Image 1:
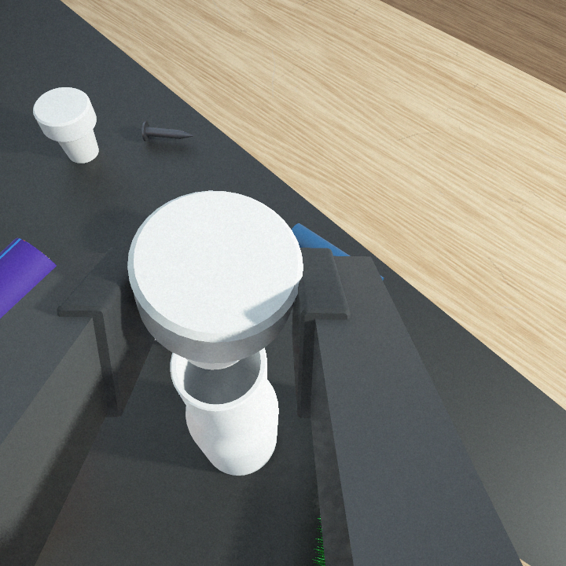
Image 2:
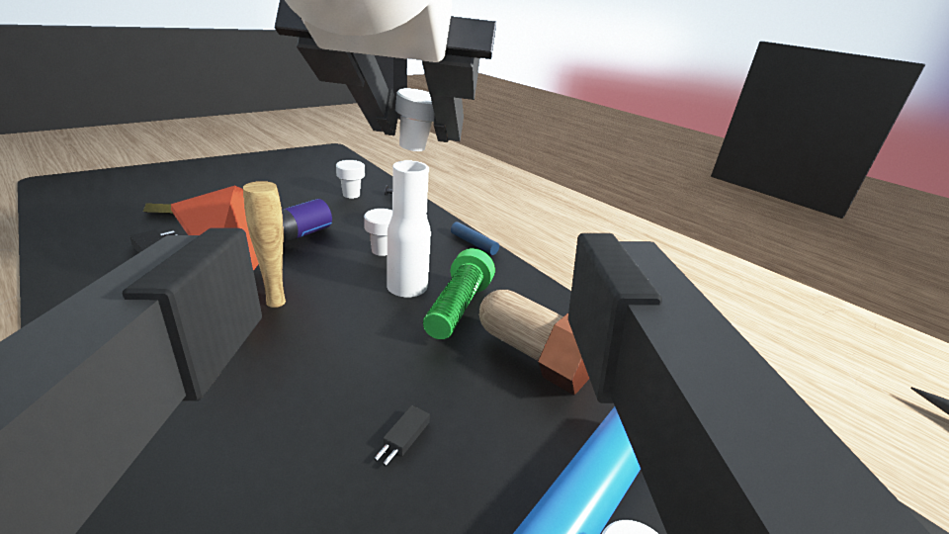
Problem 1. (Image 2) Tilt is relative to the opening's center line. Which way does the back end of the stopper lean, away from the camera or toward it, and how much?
Toward the camera, 2 degrees.
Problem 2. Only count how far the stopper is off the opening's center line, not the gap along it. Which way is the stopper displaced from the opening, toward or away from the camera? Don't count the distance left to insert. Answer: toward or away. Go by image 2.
away
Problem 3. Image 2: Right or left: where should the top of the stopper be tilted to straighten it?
left
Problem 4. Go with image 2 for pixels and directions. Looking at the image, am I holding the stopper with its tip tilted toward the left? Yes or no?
Yes
